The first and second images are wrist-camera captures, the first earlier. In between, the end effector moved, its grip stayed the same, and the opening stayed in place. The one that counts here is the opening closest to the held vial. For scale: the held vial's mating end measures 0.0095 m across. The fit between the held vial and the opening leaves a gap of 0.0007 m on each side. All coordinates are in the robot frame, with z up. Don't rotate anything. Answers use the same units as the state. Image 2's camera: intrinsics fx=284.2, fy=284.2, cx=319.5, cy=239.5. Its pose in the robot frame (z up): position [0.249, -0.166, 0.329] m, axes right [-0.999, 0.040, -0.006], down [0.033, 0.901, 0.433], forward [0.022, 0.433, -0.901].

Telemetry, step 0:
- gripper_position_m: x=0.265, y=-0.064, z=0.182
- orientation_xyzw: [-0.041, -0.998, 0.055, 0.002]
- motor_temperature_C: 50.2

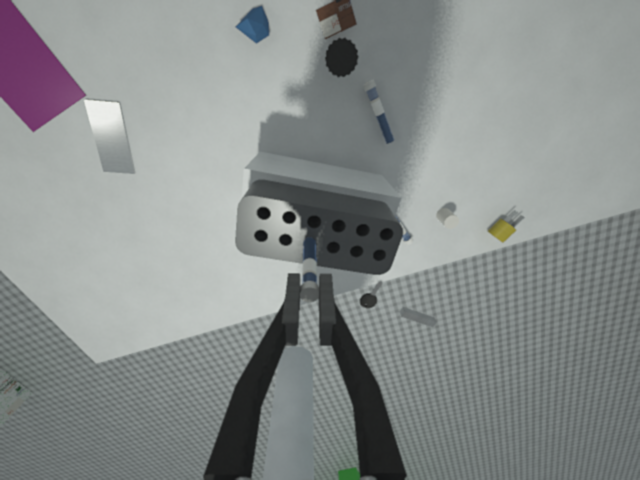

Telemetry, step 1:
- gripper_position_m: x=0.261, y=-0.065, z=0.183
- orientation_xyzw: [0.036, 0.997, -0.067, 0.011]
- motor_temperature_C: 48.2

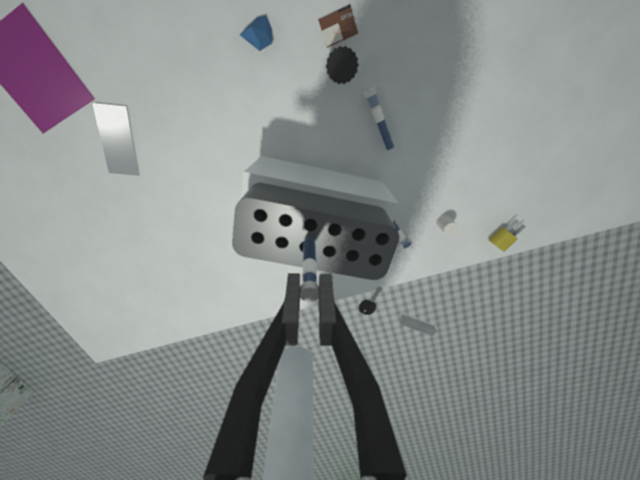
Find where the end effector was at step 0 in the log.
x=0.265, y=-0.064, z=0.182
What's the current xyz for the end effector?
x=0.261, y=-0.065, z=0.183
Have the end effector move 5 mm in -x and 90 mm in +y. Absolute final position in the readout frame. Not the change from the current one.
x=0.256, y=0.025, z=0.183
